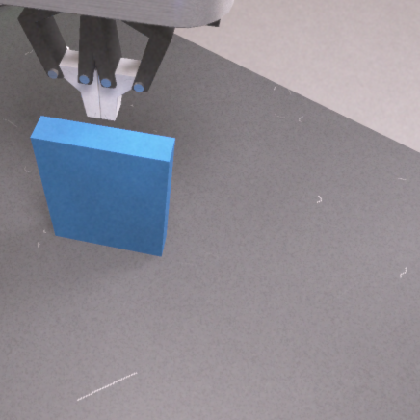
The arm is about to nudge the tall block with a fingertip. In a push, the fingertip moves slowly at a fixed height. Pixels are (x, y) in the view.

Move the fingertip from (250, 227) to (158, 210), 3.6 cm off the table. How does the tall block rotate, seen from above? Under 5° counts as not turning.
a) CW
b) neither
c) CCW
b
